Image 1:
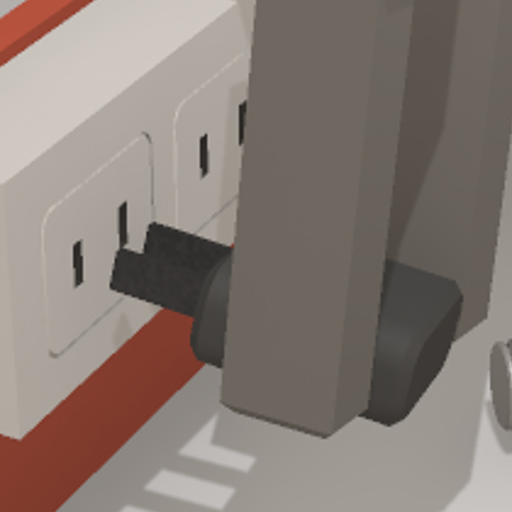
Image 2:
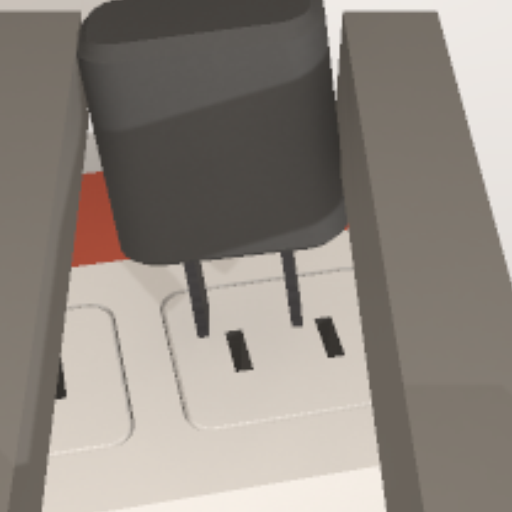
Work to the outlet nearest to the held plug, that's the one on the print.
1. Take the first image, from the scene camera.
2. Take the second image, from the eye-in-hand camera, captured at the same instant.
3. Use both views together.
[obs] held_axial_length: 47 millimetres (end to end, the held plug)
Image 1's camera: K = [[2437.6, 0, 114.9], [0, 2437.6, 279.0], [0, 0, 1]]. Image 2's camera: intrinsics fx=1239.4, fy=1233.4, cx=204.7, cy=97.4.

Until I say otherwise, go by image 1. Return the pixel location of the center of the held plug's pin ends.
(129, 254)

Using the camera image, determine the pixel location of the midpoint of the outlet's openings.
(100, 244)

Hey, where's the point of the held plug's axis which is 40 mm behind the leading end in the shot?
(384, 339)

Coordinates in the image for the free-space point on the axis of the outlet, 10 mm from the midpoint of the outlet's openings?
(160, 260)

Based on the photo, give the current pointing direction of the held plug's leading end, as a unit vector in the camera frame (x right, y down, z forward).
[-0.91, -0.31, 0.28]

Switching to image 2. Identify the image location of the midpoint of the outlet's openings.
(284, 343)

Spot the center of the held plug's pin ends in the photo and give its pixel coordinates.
(250, 318)

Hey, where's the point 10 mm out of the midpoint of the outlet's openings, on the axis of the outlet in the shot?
(287, 292)

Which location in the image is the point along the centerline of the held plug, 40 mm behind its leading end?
(206, 64)

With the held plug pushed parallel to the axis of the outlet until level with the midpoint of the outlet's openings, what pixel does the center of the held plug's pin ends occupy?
(249, 330)

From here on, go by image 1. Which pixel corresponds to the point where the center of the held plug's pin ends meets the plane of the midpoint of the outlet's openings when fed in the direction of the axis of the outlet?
(115, 250)

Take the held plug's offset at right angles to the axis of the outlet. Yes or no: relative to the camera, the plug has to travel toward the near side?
Yes

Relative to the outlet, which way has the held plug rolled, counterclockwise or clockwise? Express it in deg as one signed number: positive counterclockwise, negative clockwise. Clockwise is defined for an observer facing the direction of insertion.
-11

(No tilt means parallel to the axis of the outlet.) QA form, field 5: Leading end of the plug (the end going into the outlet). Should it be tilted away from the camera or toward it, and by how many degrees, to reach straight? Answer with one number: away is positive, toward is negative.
11°

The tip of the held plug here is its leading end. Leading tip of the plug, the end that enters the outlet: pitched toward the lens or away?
Toward the lens
